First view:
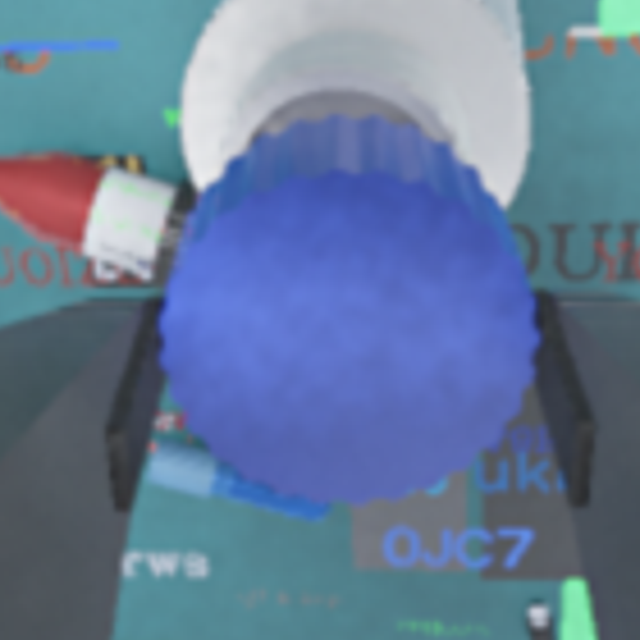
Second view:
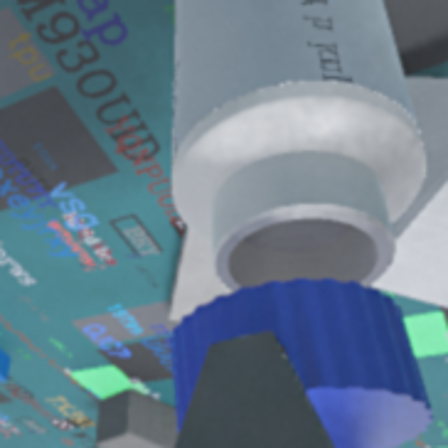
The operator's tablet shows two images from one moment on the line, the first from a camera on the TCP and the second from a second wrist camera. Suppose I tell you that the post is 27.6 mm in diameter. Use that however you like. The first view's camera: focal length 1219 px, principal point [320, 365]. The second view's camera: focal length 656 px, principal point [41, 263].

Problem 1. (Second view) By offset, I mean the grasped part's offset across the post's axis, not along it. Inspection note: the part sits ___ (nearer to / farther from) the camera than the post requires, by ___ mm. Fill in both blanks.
Farther from, 2.3 mm

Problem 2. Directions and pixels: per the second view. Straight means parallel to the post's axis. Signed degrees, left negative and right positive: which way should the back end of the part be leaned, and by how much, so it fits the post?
-5°

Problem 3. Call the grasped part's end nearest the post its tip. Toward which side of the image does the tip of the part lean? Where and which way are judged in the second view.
Left

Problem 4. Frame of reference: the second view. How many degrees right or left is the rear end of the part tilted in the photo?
5° right.

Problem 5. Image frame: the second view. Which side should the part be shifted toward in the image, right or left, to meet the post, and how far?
Right, 3.9 mm

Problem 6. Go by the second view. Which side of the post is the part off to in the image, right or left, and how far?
Left, 3.9 mm

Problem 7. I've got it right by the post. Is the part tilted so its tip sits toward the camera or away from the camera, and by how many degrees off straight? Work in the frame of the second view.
Tip toward the camera, 4°
